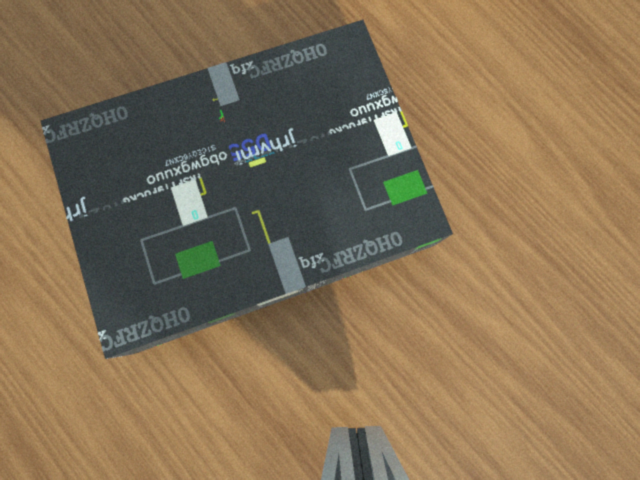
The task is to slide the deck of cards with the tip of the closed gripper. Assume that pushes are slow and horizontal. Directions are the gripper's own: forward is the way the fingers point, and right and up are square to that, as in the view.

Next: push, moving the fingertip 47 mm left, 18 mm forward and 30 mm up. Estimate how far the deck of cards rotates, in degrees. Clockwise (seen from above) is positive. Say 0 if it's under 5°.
18

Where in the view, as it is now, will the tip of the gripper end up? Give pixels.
(156, 290)

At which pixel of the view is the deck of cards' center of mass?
(248, 186)

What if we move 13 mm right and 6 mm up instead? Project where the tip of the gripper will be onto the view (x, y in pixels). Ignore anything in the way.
(412, 417)
